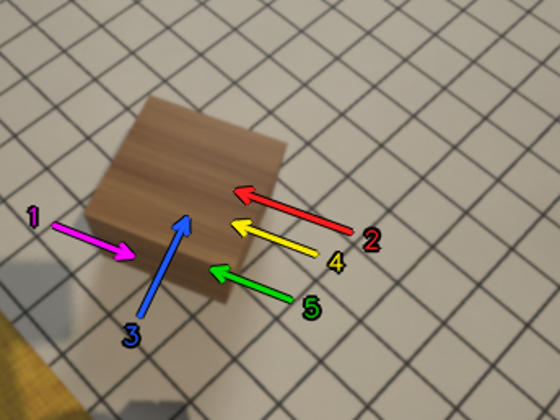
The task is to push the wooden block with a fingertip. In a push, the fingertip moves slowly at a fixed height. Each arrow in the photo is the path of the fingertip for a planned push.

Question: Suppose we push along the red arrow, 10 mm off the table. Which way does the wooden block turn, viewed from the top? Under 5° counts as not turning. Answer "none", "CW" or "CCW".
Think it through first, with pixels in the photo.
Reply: The push goes from (350, 232) to (237, 191).
In the photo, it goes mostly left.
The center of mass is at (188, 203). Projected to the push's height, it's at (189, 213).
The push's line passes above the center of mass.
Pushing left, above the center of mass, turns it counterclockwise.
Answer: CCW
